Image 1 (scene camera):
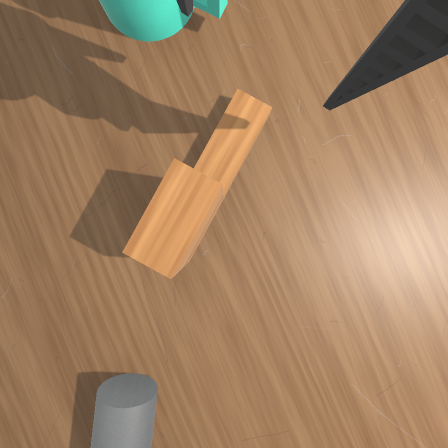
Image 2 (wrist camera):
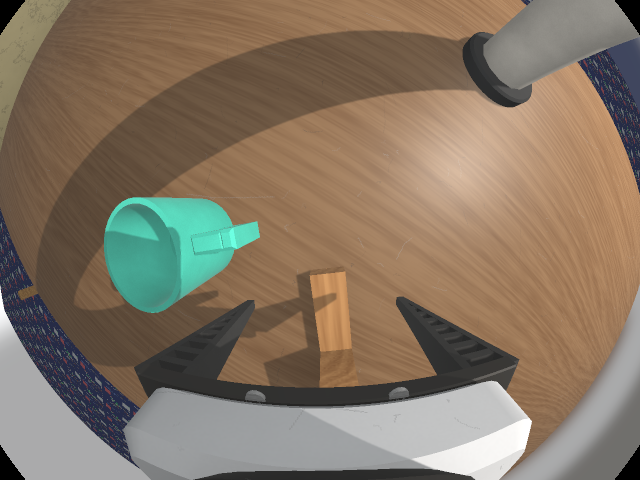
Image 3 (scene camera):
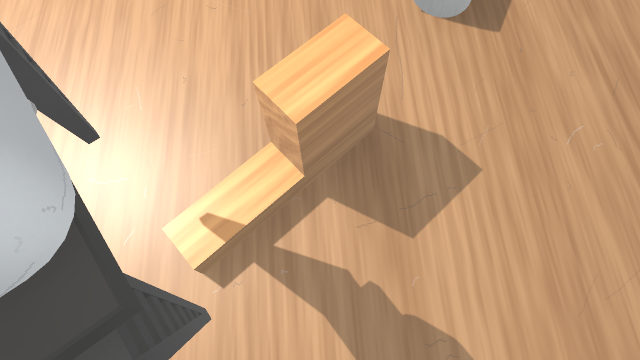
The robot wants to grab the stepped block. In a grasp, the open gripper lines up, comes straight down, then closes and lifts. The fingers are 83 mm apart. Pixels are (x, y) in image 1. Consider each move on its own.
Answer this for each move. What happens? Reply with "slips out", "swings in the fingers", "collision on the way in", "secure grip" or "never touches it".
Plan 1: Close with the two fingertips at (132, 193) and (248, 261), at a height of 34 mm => secure grip
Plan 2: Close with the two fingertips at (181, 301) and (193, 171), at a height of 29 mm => secure grip
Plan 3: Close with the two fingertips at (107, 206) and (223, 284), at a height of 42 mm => secure grip
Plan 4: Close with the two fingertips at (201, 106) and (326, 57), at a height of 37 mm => never touches it
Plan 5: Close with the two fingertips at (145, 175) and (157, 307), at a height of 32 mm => slips out
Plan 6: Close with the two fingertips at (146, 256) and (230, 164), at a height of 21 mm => secure grip
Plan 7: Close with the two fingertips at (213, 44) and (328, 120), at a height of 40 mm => never touches it
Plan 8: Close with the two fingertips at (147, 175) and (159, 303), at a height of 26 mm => slips out
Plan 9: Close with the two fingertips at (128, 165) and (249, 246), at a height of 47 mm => secure grip
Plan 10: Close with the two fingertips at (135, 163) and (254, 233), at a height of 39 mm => secure grip
